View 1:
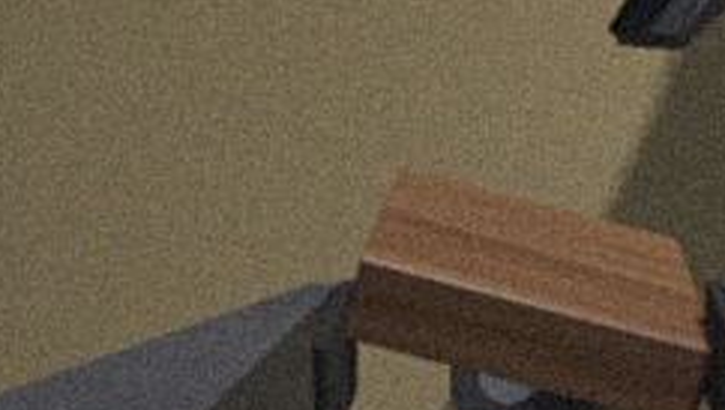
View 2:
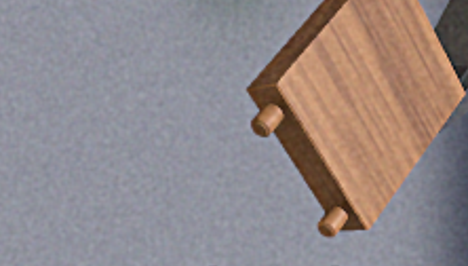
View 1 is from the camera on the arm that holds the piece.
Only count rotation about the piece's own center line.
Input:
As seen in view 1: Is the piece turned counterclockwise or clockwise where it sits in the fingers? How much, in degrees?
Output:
16 degrees clockwise
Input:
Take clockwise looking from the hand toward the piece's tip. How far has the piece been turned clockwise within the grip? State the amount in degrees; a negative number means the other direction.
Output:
16
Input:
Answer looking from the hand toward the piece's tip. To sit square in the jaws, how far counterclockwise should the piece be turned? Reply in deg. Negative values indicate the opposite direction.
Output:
16
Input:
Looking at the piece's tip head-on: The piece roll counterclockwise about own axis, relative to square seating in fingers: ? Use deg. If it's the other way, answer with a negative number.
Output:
16
